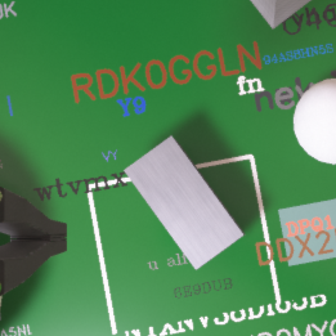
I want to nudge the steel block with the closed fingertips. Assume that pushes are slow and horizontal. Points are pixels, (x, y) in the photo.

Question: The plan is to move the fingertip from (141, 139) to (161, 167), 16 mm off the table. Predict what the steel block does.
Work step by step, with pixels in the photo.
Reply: In the photo, it goes mostly down.
The center of mass is at (186, 203).
The push's line passes through the center of mass.
Pushing down, through the center of mass, slides it with almost no turn.
Answer: It slides along with almost no turn.
